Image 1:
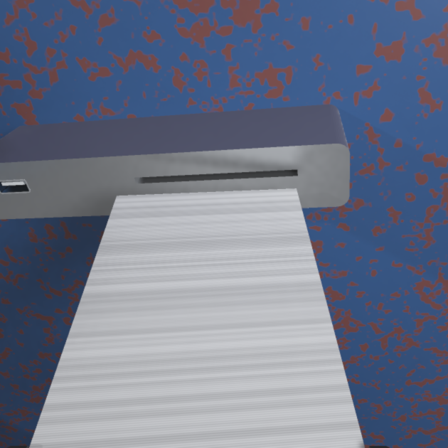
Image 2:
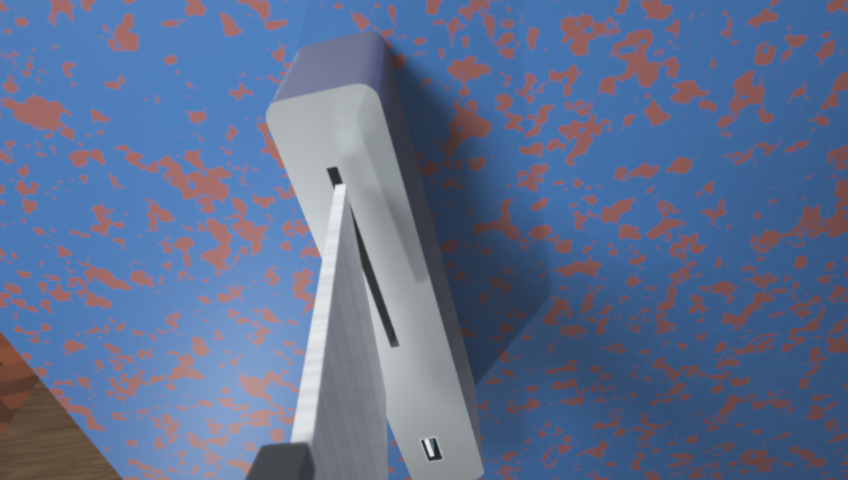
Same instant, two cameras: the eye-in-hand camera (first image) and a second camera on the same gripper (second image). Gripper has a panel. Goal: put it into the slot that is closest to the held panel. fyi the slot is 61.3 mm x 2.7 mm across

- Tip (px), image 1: (207, 194)
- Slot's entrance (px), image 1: (214, 176)
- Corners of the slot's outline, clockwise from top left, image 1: (134, 177), (297, 169), (297, 175), (136, 183)
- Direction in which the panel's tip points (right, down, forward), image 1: [-0.07, -0.57, 0.82]
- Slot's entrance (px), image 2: (367, 267)
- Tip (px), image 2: (363, 298)
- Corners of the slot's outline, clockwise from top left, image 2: (326, 168), (337, 166), (399, 346), (391, 347)
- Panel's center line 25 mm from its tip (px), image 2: (360, 362)
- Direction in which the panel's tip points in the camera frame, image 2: [-0.08, -0.43, 0.90]
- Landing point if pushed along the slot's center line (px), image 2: (366, 267)
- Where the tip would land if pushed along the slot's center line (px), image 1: (214, 176)
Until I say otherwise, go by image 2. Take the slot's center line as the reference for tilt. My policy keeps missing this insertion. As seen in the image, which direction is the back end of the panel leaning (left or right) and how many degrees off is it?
Right, 2 degrees
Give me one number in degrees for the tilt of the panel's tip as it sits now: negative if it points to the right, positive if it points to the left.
+2°
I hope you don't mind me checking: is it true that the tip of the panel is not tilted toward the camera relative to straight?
Yes
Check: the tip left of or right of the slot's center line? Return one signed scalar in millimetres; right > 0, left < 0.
0
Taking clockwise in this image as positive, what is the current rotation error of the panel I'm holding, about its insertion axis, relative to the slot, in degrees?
+6°
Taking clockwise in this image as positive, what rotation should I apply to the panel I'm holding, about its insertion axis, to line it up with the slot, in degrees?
-6°
